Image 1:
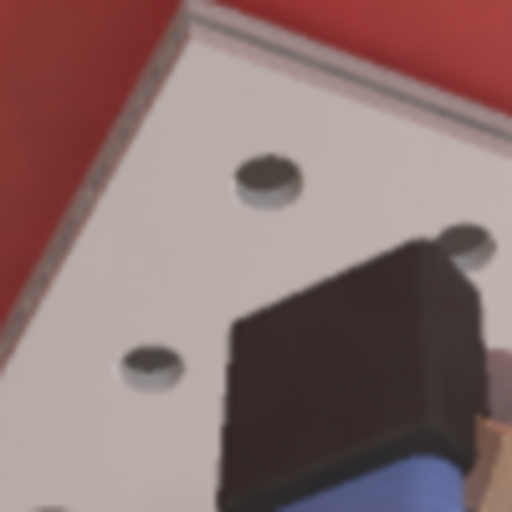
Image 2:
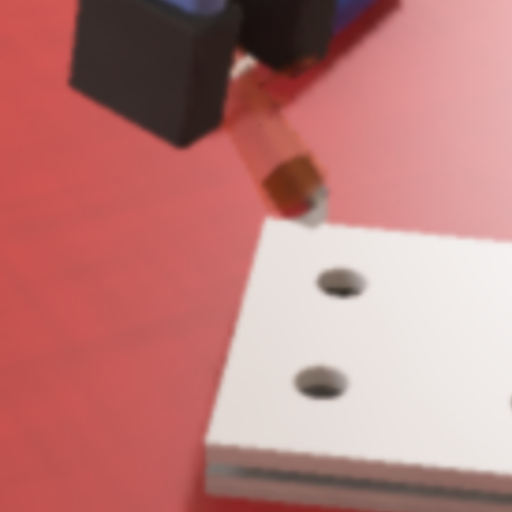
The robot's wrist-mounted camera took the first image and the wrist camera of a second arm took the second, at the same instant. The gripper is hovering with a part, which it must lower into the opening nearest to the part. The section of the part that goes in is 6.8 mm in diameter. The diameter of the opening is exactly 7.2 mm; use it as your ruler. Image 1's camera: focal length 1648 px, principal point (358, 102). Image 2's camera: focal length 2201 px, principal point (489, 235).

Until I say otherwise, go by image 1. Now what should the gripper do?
Swing the part's back end 21.5 degrees to the left and 27.2 degrees further from the camera, pivoting on its tip. Move the part 2.2 mm to the left. Then guide it straight in.
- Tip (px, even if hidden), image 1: (311, 340)
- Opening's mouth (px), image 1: (267, 183)
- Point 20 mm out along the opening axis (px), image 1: (284, 321)
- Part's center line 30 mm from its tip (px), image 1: (479, 433)
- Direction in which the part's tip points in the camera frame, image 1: [-0.43, -0.10, 0.90]
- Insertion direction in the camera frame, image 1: [-0.12, -0.59, 0.80]
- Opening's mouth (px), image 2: (321, 382)
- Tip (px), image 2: (318, 222)
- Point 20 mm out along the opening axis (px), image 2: (328, 253)
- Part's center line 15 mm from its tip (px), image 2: (255, 124)
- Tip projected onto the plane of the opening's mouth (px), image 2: (311, 373)
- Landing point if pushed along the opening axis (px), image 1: (289, 177)
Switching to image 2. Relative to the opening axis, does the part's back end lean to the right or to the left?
Left
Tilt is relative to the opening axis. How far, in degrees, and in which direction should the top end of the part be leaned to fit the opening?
33.1° to the right
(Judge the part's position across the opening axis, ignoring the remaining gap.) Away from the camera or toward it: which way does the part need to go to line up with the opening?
toward
